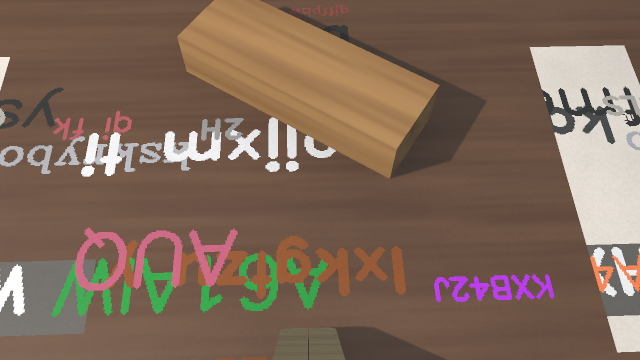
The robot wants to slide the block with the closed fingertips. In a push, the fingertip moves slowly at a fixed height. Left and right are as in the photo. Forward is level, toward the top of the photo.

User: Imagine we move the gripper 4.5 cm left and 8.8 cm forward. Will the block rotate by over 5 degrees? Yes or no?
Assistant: No

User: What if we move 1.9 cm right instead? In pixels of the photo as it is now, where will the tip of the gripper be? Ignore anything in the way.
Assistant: (392, 339)

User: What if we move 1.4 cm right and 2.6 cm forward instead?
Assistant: (365, 233)

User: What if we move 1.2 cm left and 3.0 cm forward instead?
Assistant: (260, 217)

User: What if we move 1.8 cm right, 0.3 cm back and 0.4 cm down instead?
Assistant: (388, 356)
